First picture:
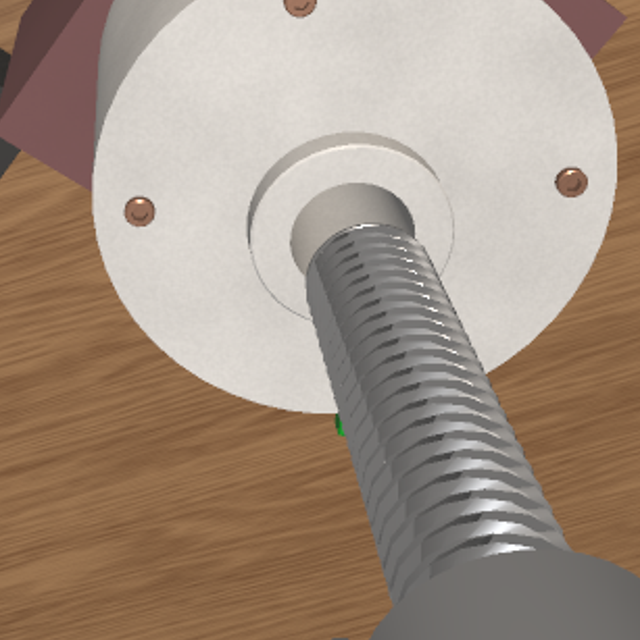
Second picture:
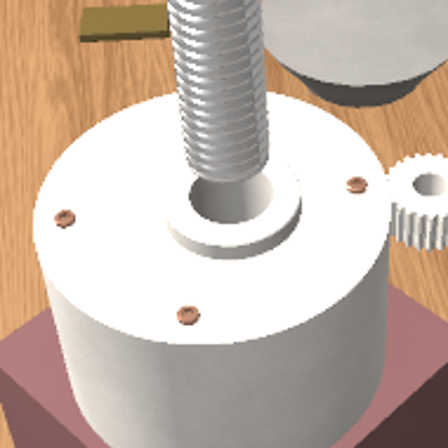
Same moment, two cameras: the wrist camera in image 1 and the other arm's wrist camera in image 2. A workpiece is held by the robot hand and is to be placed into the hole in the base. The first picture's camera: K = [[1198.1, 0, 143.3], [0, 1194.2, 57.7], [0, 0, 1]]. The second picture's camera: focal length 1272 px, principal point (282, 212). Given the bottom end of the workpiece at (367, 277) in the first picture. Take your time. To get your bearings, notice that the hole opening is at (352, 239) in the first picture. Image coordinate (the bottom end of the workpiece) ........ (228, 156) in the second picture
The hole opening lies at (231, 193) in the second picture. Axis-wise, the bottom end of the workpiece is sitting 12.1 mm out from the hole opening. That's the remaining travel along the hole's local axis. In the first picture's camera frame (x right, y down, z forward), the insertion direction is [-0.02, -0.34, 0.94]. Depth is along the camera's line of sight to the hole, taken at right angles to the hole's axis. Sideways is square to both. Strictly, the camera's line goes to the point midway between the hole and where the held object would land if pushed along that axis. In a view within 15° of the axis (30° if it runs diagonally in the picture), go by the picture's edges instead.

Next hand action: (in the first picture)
It's lined up and straight, so slide it straight in.

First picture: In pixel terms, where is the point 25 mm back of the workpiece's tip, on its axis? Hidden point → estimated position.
(404, 373)

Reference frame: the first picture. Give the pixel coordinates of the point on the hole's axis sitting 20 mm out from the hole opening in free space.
(377, 305)

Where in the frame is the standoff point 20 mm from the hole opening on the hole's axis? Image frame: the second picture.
(225, 131)

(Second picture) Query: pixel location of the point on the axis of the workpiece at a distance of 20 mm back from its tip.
(222, 90)

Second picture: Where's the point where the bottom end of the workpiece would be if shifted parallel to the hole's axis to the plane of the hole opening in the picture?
(231, 193)

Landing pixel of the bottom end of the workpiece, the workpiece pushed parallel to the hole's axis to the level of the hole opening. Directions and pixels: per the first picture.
(353, 239)
